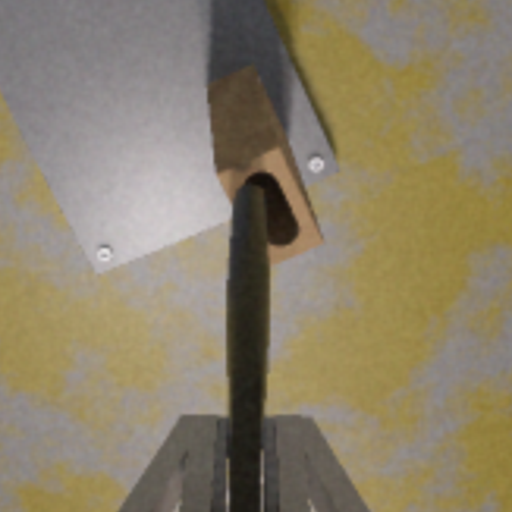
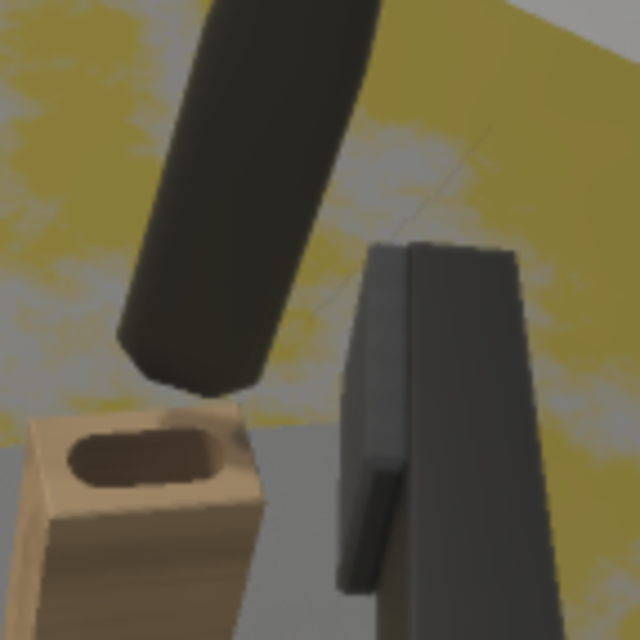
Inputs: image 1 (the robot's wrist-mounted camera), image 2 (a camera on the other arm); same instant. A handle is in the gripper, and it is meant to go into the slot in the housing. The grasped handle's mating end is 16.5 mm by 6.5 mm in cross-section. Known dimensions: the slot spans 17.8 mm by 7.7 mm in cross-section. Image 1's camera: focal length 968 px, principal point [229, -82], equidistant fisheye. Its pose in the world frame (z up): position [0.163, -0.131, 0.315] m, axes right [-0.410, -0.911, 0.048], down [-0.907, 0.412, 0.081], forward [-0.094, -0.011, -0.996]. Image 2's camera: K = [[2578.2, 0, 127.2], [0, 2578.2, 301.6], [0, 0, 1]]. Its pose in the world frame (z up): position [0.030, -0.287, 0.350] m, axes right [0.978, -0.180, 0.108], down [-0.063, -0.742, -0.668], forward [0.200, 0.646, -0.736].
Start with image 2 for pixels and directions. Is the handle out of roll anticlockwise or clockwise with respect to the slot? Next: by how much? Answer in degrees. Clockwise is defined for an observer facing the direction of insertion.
25° clockwise
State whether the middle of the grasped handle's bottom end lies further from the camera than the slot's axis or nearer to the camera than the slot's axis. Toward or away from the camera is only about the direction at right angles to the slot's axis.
Further
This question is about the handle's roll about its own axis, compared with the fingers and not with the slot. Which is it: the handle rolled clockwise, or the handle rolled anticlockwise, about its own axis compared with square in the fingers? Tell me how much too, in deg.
0°
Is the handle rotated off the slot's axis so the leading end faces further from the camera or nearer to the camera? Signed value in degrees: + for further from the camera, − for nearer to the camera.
-4
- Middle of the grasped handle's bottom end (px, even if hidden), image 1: [249, 218]
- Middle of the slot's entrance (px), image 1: [271, 209]
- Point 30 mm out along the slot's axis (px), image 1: [286, 272]
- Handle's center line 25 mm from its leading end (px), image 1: [248, 263]
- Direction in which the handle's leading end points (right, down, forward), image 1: [0.02, 0.00, 1.00]
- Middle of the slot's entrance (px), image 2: [147, 457]
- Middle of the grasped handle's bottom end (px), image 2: [181, 377]
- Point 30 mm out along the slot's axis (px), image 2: [180, 274]
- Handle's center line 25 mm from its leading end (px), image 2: [233, 212]
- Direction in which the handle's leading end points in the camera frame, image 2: [-0.20, 0.70, 0.69]
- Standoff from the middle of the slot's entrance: 8.7 mm
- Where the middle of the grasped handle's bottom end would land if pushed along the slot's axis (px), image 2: [172, 427]
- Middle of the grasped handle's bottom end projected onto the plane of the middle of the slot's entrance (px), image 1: [246, 202]
